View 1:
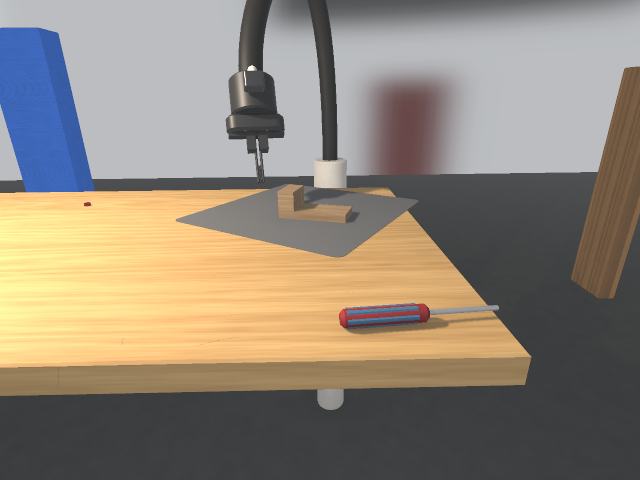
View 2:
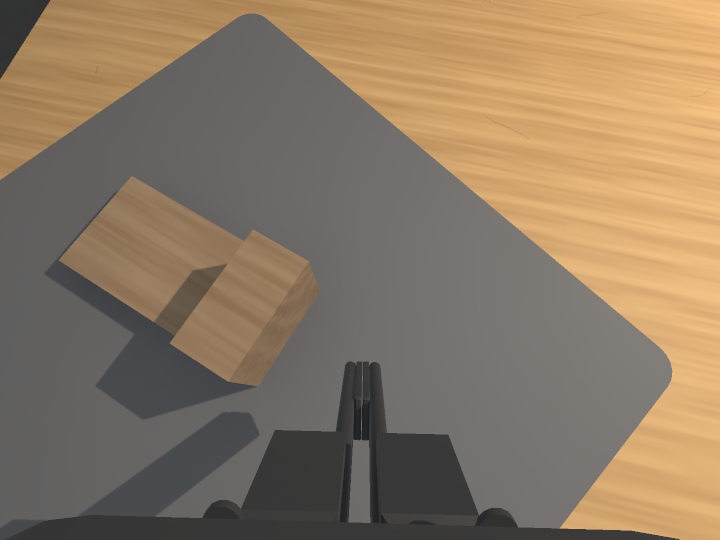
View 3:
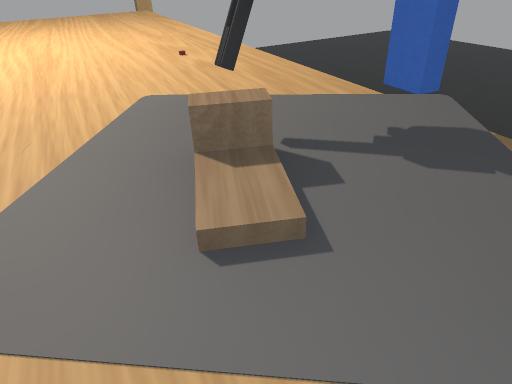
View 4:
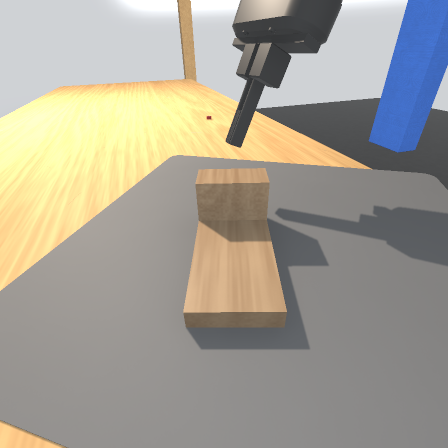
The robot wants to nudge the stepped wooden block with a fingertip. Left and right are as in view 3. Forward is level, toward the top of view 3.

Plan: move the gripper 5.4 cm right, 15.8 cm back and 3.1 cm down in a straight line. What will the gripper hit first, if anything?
The stepped wooden block
